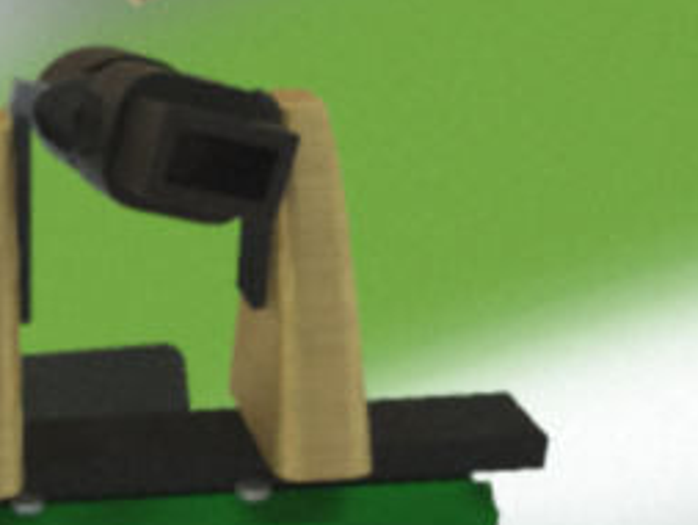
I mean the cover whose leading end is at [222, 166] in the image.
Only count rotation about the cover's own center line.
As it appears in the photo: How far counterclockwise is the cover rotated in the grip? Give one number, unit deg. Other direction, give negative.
-15.3
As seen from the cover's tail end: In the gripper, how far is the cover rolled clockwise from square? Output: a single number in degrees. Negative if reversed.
-15.3
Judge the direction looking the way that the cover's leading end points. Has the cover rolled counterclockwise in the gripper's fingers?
Yes
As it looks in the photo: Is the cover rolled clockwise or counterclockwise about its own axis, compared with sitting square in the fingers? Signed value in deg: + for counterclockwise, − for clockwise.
-15.3
